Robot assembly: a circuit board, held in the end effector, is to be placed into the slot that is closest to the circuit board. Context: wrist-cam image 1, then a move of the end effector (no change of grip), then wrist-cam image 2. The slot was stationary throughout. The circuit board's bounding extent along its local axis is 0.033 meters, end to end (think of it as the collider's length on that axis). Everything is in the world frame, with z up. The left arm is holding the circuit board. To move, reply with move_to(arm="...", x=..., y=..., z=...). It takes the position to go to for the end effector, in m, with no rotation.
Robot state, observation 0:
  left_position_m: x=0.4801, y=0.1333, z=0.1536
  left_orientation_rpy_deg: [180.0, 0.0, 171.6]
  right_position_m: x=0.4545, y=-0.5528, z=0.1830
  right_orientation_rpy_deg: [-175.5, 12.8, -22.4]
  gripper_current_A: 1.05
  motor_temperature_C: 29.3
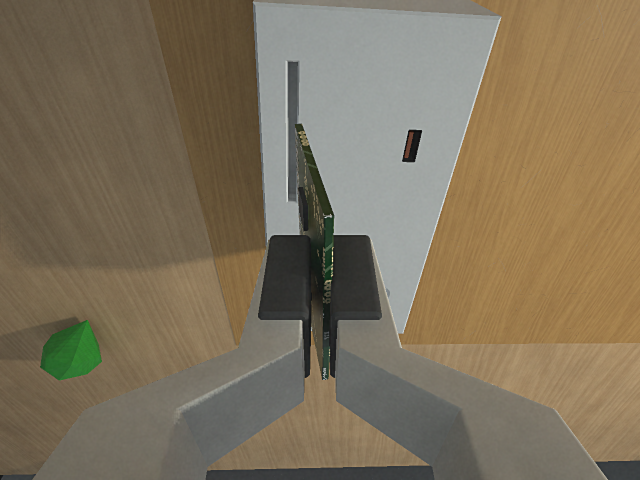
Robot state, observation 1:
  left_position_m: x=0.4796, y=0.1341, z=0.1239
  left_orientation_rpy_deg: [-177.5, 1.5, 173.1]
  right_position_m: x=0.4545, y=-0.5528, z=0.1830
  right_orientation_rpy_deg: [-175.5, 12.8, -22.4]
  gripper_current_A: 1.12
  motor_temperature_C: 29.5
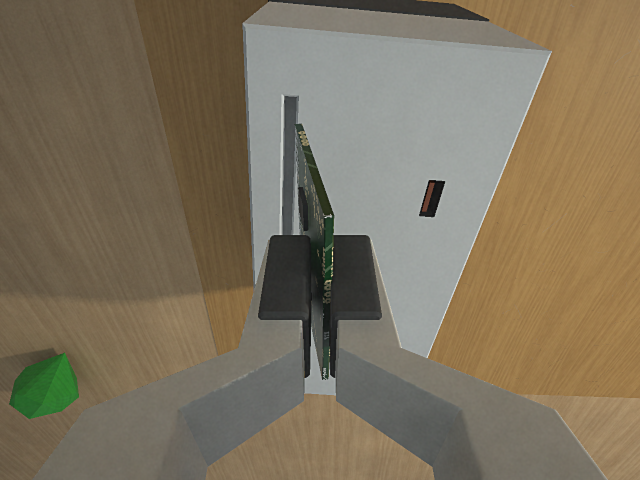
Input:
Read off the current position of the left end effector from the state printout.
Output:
x=0.4796, y=0.1341, z=0.1239
